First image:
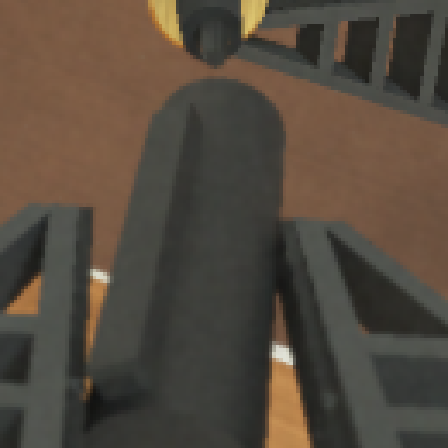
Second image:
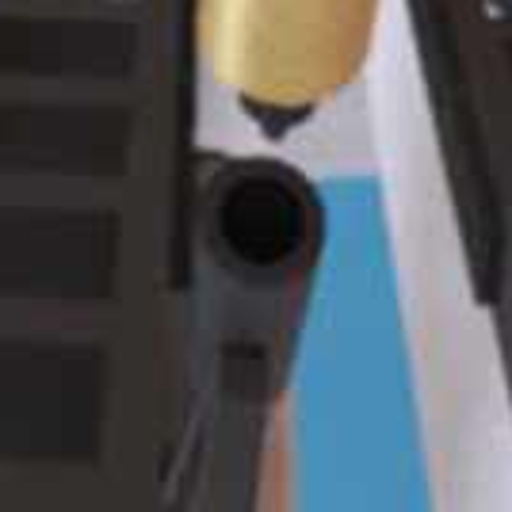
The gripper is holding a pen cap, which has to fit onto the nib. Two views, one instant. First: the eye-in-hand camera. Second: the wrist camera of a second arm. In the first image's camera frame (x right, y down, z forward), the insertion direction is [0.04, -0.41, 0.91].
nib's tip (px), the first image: (215, 58)
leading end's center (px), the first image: (220, 133)
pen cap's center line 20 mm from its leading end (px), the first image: (199, 265)
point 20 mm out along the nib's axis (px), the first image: (229, 164)
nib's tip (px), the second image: (273, 130)
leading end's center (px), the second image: (261, 219)
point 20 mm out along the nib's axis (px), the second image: (261, 251)
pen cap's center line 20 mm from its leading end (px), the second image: (250, 293)
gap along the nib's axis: 0.0152 m
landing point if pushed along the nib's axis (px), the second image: (271, 124)
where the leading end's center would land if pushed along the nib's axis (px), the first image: (210, 56)

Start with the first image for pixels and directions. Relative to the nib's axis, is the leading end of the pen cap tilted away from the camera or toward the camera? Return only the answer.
away

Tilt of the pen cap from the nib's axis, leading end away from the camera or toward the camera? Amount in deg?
away, 1.8°

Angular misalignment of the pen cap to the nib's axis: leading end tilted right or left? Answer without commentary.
right

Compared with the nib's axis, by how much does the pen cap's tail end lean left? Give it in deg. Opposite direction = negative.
7.9
